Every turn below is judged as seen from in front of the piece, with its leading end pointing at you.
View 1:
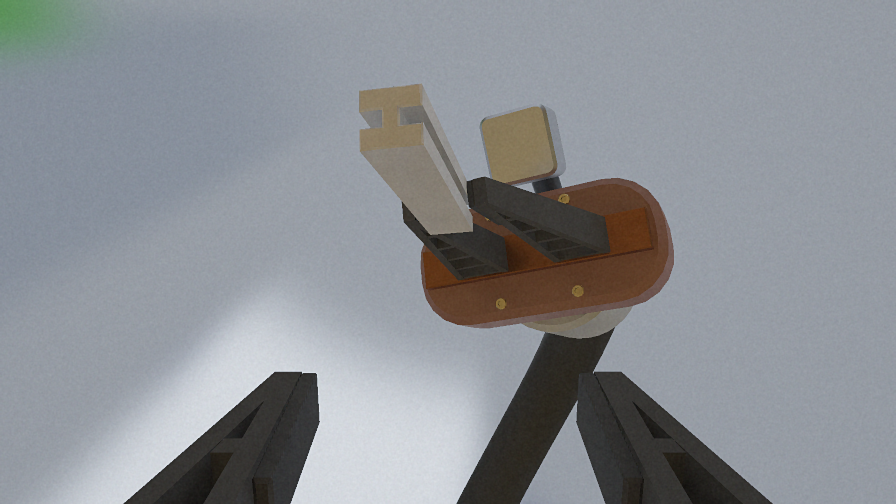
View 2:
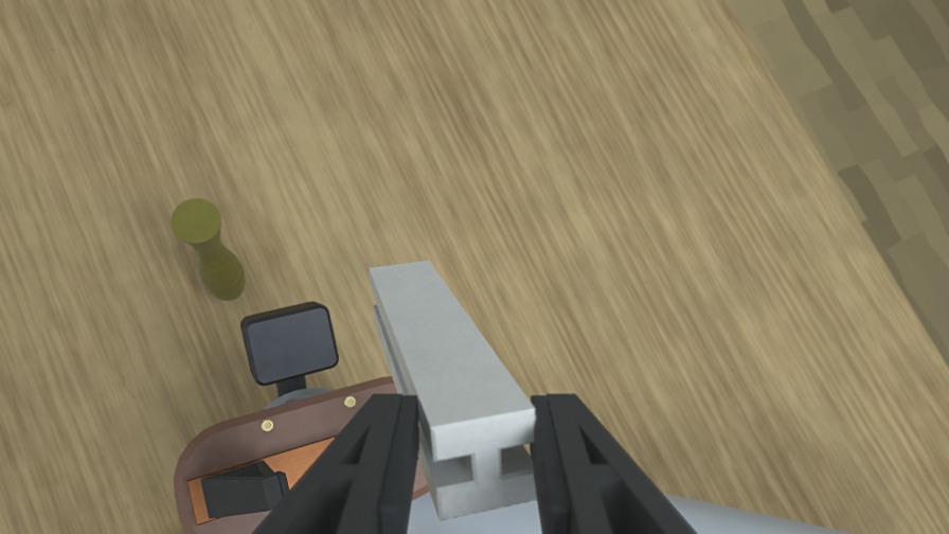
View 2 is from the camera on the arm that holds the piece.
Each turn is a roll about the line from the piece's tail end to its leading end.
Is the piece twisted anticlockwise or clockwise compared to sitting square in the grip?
clockwise

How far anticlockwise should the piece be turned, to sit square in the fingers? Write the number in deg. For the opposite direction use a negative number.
4
